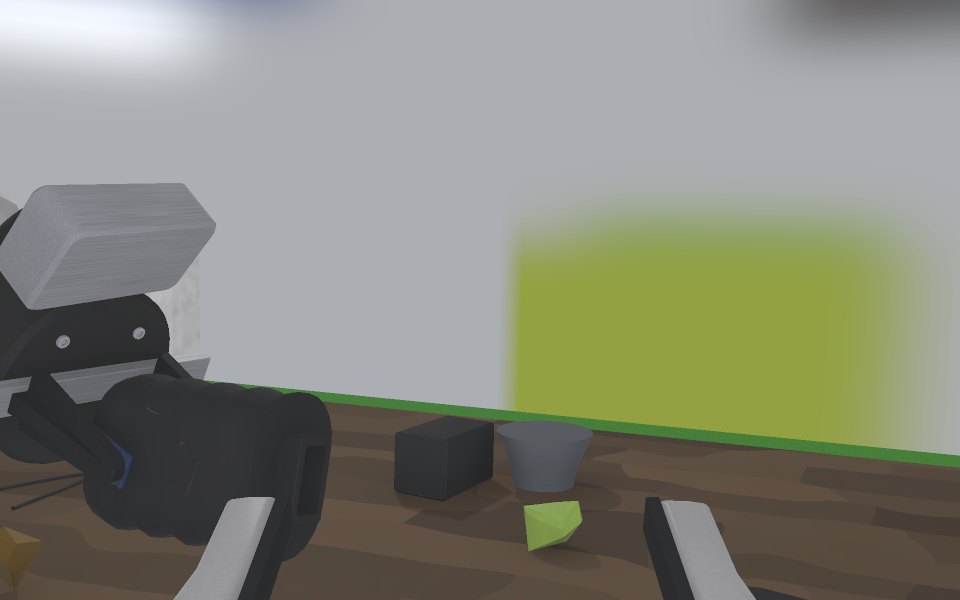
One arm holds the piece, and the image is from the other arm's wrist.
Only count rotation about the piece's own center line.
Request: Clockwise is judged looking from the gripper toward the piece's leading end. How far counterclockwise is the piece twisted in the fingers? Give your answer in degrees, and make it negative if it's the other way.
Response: 13

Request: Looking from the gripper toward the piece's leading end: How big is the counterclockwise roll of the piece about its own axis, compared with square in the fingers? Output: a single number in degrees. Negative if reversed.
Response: 13

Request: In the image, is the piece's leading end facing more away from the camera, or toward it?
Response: Toward

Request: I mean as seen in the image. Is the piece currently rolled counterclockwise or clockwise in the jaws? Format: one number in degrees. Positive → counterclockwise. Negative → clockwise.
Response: -13
